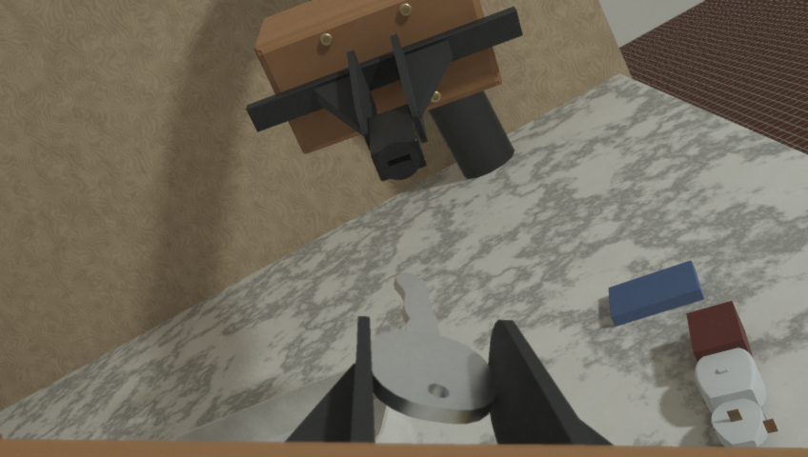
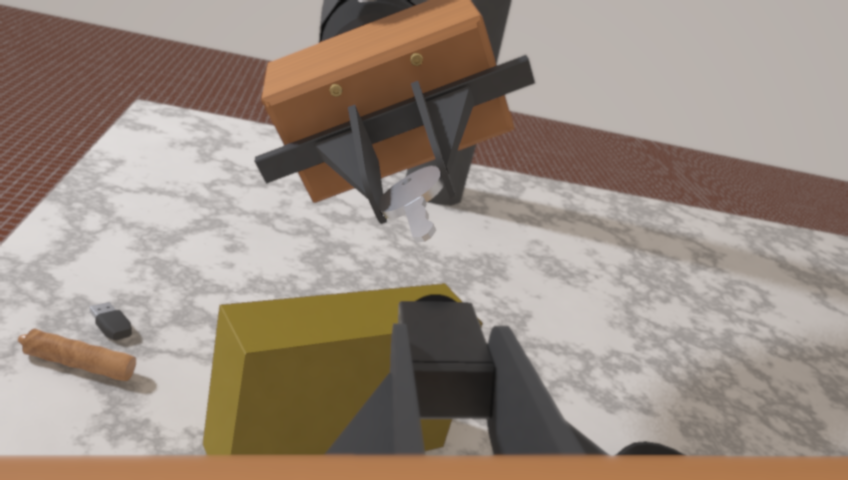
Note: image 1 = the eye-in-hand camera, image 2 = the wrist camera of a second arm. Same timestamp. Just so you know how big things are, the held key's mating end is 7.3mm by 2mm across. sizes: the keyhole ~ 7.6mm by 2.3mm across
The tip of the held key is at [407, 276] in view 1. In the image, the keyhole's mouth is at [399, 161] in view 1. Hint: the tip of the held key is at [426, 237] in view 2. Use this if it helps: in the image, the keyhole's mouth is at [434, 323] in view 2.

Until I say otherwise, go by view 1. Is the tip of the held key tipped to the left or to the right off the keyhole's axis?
left
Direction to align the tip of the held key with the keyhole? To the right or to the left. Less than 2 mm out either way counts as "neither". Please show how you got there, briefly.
Tip at [407, 276], keyhole at [399, 161]
Gap along the axis ≈ 62.3 mm
Pushed straight in, it lands at [389, 161]
Its miss has a component of 9.2 px to the left
Scale that way ≈ 3.21 px/mm
Offset = 9.2 / 3.21 = 2.9 mm
Final answer: right
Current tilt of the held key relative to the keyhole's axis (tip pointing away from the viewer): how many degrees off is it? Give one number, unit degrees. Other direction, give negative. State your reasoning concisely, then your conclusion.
If it were straight, the held key would be seen about 35° from end-on
It's seen about 28° from end-on
Its back end leans 35 - 28 = 7° toward the viewer, so its tip points away from the viewer
Final answer: 7
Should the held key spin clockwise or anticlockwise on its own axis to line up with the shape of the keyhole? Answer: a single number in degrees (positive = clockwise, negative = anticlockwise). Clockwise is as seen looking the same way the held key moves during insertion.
-34
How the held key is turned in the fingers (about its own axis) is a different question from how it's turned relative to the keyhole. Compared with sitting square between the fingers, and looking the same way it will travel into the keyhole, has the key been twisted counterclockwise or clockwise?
clockwise
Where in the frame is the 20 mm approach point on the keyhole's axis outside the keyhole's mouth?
[404, 191]
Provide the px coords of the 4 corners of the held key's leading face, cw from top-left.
[403, 272], [412, 273], [410, 281], [401, 279]
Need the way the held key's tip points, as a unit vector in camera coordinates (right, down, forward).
[-0.11, -0.41, 0.91]
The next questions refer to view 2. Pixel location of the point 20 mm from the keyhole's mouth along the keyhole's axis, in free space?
[427, 290]
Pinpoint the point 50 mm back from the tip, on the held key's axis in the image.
[407, 181]
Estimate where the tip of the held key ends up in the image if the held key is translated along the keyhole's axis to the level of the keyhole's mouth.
[448, 319]
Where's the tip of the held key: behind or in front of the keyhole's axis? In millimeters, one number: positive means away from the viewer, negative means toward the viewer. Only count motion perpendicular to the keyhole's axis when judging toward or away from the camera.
-0.1
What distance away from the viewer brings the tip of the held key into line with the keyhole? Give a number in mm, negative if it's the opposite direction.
0.1
